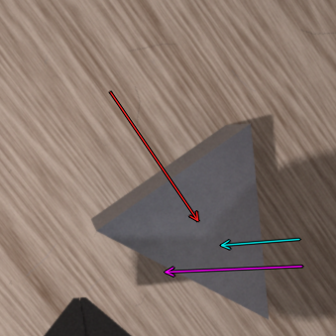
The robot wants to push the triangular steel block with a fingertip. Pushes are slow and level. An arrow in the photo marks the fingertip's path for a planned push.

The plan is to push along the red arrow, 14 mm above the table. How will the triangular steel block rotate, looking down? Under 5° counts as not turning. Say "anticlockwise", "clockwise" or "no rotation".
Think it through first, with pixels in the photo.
The push goes from (110, 92) to (197, 220).
In the photo, it goes mostly down.
The center of mass is at (195, 220). Projected to the push's height, it's at (200, 223).
The push's line passes through the center of mass.
Pushing down, through the center of mass, slides it with almost no turn.
Answer: no rotation
